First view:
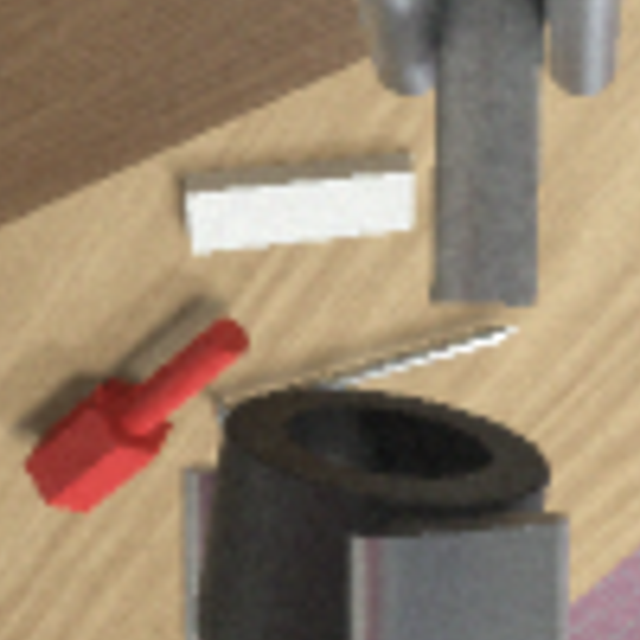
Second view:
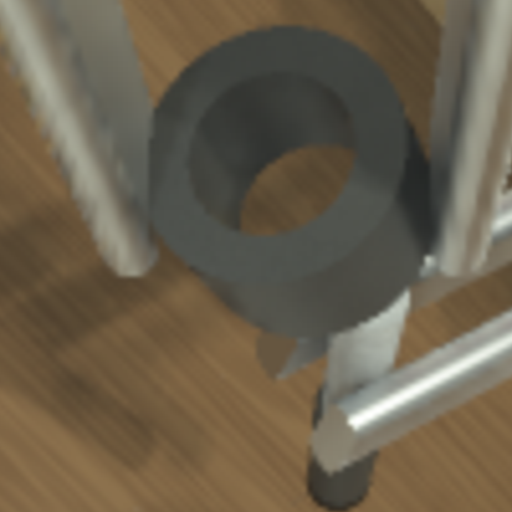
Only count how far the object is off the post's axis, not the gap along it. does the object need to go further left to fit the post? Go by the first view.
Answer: no
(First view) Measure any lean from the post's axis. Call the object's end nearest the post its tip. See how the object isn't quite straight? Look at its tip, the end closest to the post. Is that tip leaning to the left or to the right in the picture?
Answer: Right
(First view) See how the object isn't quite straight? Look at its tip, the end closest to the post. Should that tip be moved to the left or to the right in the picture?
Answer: Left
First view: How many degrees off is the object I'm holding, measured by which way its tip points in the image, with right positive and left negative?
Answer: 8°
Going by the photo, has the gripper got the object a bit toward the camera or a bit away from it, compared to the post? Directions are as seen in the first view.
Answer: A bit away from the camera, 4 mm.
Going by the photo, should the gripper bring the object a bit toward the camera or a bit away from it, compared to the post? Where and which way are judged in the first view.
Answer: A bit toward the camera, 4 mm.
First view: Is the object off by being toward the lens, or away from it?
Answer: Away from the lens, 4 mm.
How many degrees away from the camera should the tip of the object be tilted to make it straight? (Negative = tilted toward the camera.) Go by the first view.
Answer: 14°
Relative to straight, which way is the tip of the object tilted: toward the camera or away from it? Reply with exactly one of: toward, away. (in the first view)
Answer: toward
